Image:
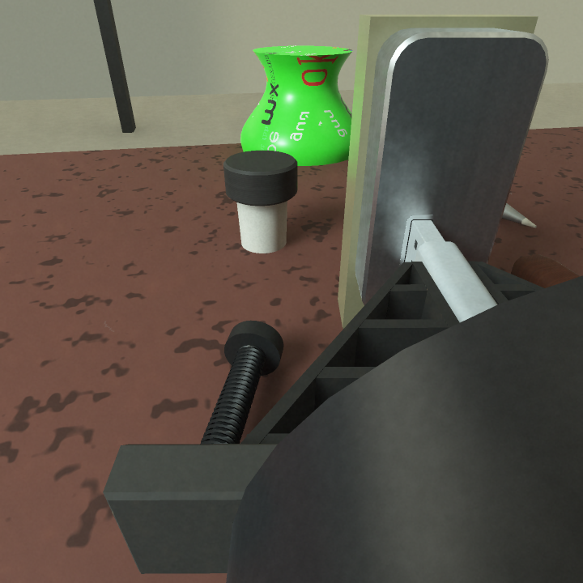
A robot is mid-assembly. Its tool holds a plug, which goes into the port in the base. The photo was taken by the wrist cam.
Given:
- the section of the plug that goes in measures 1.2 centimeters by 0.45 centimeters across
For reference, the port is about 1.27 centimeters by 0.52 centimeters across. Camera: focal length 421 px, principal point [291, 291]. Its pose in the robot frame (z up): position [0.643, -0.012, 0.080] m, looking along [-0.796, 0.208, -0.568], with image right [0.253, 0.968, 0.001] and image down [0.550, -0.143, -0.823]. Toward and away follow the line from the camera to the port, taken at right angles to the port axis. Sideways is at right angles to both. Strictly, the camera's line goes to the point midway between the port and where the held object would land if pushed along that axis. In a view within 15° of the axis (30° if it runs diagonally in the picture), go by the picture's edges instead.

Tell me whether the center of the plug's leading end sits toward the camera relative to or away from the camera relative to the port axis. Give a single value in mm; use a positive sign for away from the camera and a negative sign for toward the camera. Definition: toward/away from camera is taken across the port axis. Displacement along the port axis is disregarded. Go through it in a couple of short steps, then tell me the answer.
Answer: Leading end at [417, 243], port at [417, 243]
Gap along the axis ≈ 0.2 mm
Pushed straight in, it lands at [417, 242]
Its miss has a component of 1.2 px toward the camera
Scale that way ≈ 3.57 px/mm
Offset = 1.2 / 3.57 = 0.3 mm
Answer: -0.3

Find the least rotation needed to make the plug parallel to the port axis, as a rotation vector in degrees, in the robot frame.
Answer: [0, 0, 0]

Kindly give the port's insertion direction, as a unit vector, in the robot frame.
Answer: [-0.97, 0.25, 0.00]

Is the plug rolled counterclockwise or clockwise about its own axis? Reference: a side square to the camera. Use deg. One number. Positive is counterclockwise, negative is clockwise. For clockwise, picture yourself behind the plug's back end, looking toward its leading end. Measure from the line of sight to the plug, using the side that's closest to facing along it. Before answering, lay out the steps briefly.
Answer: Across its leading end, its midline runs from [407, 243] to [426, 243]
Square to the camera, that would run from [408, 247] to [426, 238]
So it's rolled about 33° clockwise
Answer: -33

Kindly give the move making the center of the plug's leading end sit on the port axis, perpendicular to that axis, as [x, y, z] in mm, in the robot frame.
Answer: [0.1, 0.2, -0.3]

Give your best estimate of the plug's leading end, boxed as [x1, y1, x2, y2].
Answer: [404, 219, 431, 265]

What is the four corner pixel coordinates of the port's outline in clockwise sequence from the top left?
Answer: [411, 219], [434, 219], [424, 266], [402, 266]

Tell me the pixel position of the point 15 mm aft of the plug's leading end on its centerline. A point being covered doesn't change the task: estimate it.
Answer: [436, 277]

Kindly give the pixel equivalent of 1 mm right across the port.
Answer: 4.4

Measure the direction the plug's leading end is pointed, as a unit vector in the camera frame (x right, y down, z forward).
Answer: [-0.01, -0.57, 0.82]
